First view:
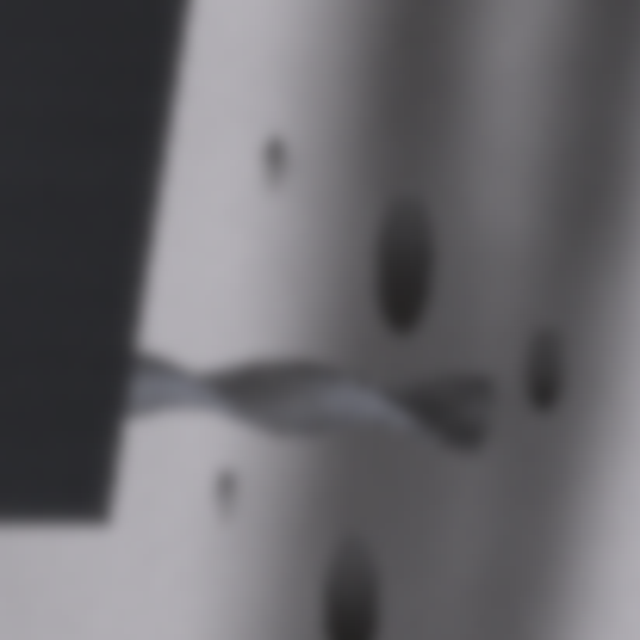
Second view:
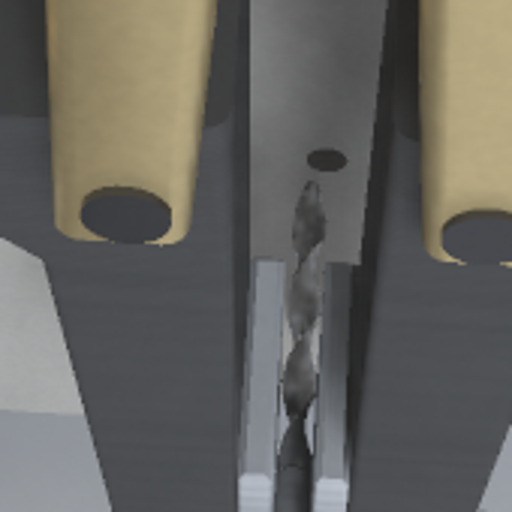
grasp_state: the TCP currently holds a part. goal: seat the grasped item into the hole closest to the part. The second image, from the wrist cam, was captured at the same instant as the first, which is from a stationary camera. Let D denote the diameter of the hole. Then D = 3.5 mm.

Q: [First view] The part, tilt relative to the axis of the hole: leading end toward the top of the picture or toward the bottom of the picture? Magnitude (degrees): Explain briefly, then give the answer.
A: Leading end at (484, 414)
10 mm back along its center line: (245, 394)
If it were straight, that would be at (244, 409)
The difference has a component of 14.8 px toward the top of the picture
At about 25.91 px/mm, that's 14.8 / 25.91 = 0.6 mm
Its back end leans asin(0.6 / 10) = 3° that way, so its leading end points toward the bottom of the picture
Answer: down, 3°
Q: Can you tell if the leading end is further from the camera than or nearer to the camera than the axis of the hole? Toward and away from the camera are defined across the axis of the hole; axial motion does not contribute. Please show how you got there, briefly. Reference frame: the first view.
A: The first view: leading end at (484, 414), hole at (544, 368)
The second view: leading end at (312, 191), hole at (326, 160)
Let g be the gap along the axis, d the offset away from the first view's camera, and s the offset downward in the first view
s ≈ 1.8 mm
In the first view it looks 2.3 mm out along the axis: 0.91 g + 0.41 d = 2.3
In the second view it looks -1.1 mm across the axis (right is positive): -0.96 d + 0.28 s = -1.1
Solving: g = 1.8 mm, d = 1.7 mm
Answer: further
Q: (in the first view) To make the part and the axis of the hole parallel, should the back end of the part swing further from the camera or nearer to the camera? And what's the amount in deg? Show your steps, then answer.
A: Leading end at (484, 414)
10 mm back along its center line: (245, 394)
If it were straight, that would be at (244, 409)
The difference has a component of 0.8 px nearer to the camera
At about 9.85 px/mm, that's 0.8 / 9.85 = 0.1 mm
Its back end leans asin(0.1 / 10) = 1° that way, so its leading end points further from the camera
Answer: further, 1°
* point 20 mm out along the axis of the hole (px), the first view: (58, 358)
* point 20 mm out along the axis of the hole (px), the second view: (316, 370)
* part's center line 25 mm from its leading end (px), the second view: (296, 446)
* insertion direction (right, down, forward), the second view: [0.04, -0.95, 0.31]
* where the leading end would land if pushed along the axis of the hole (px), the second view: (313, 174)
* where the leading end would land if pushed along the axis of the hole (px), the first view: (524, 414)
